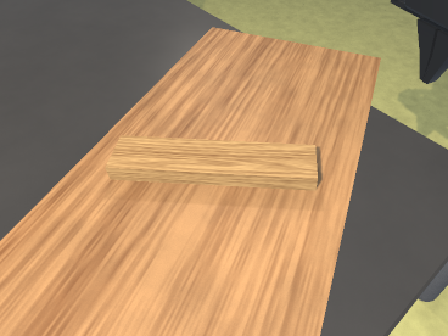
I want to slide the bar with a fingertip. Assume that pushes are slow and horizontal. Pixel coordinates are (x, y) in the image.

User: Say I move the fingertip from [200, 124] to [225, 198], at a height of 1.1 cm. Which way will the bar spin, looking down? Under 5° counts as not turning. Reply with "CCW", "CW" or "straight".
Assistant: CCW
